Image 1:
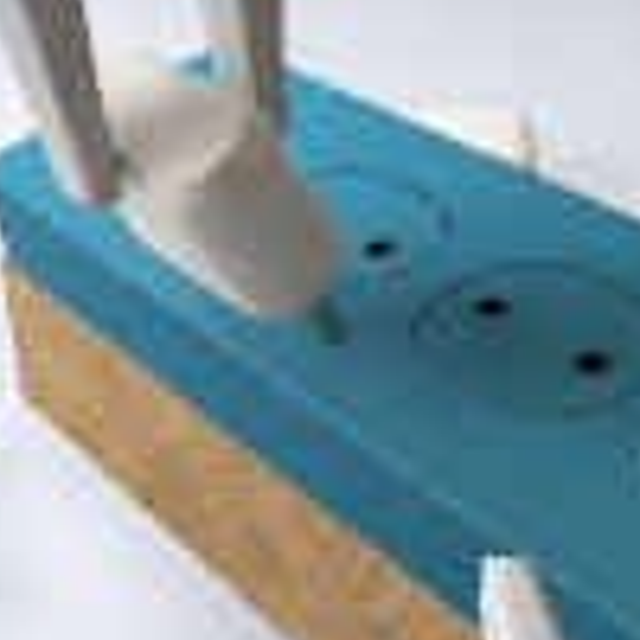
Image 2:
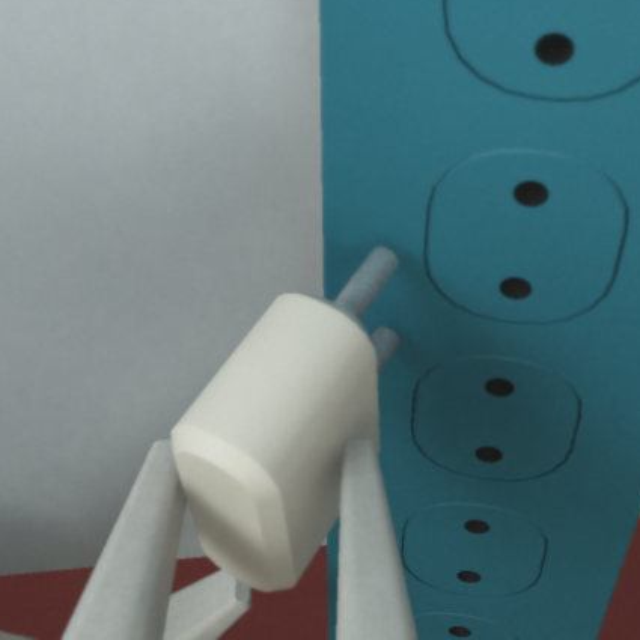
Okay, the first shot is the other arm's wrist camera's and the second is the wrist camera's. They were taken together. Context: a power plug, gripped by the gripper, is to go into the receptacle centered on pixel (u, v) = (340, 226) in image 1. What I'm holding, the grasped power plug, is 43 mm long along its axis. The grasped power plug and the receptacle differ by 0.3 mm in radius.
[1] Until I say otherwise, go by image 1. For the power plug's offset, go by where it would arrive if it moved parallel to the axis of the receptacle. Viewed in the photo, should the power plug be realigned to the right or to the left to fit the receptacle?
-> Right
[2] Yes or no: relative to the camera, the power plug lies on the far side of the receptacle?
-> No
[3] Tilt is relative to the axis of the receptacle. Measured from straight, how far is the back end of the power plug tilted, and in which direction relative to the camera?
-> 15°, toward the camera
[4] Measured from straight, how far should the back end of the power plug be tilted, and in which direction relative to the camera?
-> 15°, away from the camera
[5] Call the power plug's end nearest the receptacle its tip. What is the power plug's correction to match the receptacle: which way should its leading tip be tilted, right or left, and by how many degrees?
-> Left, 16 degrees
